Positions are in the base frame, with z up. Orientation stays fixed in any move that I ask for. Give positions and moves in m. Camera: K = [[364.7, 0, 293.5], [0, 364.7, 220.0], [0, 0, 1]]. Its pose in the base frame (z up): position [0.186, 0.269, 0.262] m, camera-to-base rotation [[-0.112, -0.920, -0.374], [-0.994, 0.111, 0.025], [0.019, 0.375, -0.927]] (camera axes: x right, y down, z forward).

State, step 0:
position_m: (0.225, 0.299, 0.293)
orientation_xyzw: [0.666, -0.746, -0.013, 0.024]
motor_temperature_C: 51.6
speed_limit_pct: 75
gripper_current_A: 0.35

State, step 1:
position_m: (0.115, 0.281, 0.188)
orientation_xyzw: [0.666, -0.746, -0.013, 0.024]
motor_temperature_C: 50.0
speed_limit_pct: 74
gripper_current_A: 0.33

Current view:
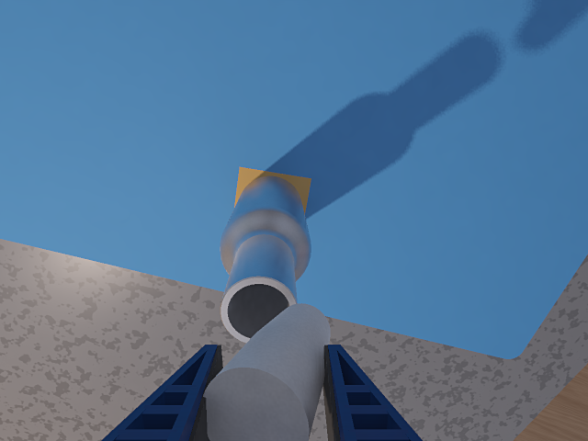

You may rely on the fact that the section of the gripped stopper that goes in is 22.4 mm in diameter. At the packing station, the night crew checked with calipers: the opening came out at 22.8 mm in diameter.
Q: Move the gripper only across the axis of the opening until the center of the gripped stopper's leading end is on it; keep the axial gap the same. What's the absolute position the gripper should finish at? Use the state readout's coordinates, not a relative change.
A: (0.115, 0.296, 0.188)

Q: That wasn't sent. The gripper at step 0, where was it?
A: (0.225, 0.299, 0.293)

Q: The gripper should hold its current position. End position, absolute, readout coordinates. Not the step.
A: (0.115, 0.281, 0.188)
